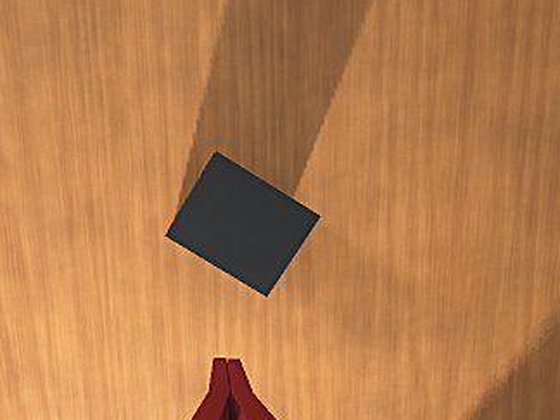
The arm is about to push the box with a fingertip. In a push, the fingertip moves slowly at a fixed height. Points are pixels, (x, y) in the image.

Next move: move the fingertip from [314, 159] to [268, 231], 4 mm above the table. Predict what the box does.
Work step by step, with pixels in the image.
In the image, it goes mostly down.
The center of mass is at [236, 217]. Projected to the push's height, it's at [232, 211].
The push's line passes right of the center of mass.
Pushing down, right of the center of mass, turns it clockwise.
Answer: It slides, and turns clockwise by about 45° (seen from above).
